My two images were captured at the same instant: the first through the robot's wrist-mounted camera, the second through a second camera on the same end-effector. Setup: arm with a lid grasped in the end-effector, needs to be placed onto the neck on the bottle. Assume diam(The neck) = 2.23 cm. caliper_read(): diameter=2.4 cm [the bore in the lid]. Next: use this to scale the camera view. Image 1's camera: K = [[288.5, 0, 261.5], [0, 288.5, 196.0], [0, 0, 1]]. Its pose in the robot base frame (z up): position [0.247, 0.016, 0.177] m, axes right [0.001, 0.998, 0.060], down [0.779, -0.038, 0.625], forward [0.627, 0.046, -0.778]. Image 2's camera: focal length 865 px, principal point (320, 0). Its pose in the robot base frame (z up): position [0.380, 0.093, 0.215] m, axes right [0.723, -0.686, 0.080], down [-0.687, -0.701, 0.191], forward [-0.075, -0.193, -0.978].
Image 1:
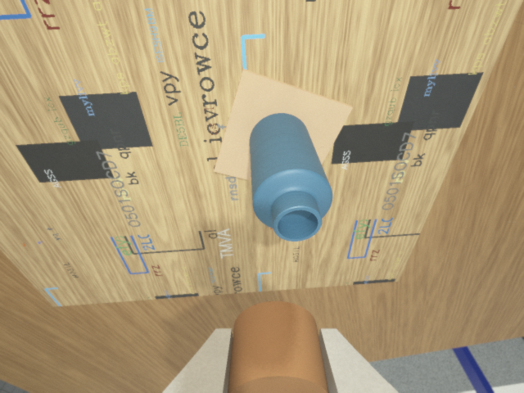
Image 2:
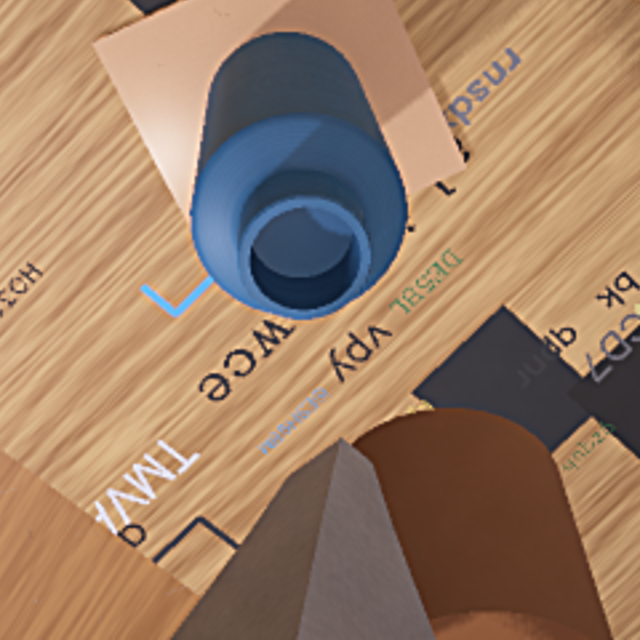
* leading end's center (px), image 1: (275, 328)
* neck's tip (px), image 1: (297, 225)
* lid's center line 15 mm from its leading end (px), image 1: (277, 374)
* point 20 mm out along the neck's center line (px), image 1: (305, 260)
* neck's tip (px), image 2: (305, 259)
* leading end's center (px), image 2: (442, 500)
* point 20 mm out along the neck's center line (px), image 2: (314, 328)
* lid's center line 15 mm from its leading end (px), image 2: (463, 632)
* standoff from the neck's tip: 44.4 mm
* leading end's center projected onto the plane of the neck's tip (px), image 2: (383, 297)
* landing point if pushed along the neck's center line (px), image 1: (265, 233)
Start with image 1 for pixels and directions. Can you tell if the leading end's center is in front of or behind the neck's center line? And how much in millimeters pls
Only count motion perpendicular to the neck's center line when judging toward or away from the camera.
behind, 2.1 mm
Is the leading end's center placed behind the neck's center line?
yes
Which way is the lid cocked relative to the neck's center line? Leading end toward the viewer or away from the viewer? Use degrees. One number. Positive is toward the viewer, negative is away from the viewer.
-9.0
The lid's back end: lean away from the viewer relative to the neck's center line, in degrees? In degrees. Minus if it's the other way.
-9.0
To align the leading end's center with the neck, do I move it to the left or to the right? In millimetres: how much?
right, 14.9 mm
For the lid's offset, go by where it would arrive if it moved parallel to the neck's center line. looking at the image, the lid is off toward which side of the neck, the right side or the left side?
the left side
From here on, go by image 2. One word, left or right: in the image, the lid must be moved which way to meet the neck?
left
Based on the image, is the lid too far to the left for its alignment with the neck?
No
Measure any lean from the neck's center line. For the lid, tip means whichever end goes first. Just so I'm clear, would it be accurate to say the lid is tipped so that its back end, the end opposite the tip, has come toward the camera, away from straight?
No
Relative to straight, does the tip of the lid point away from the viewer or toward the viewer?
toward
